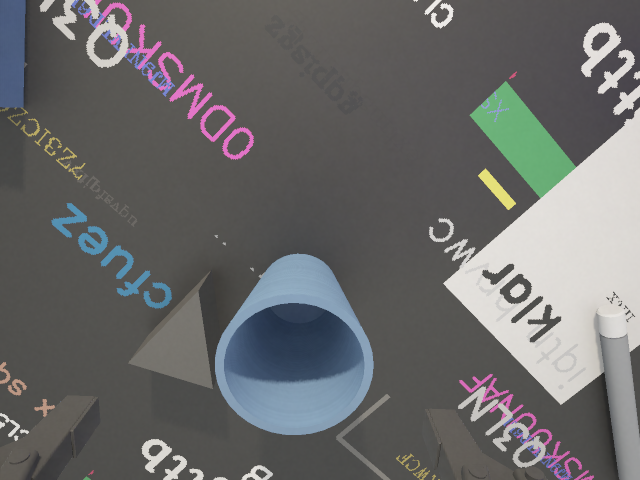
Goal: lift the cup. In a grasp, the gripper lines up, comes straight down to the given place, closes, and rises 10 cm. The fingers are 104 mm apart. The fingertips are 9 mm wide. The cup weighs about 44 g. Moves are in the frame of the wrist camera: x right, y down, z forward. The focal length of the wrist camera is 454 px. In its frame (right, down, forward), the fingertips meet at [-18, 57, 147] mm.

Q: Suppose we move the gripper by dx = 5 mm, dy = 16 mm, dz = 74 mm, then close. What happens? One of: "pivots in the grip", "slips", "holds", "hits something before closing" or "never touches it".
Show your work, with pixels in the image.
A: Open fingertips: [185, 386] and [400, 394]
Their height above the table: 44 mm
Way in: clear.
The fingers overlap it by 36 mm from their tips.
They meet a corner or a slope.
That's too steep for friction to hold.
Answer: slips
